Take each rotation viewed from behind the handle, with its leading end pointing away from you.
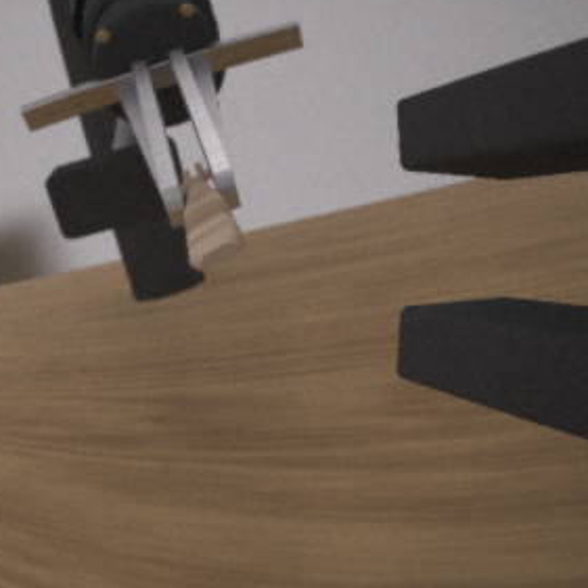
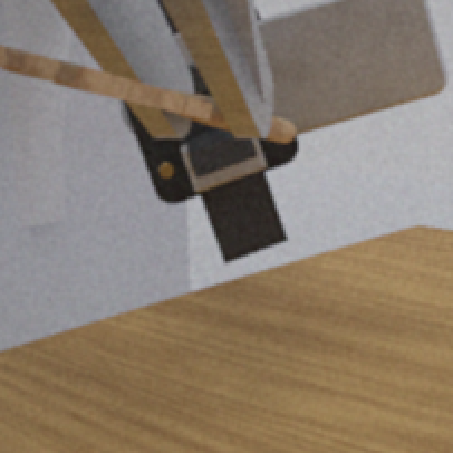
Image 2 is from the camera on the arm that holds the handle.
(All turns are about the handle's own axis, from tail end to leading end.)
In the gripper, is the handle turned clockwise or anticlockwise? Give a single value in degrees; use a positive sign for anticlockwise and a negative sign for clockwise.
-15
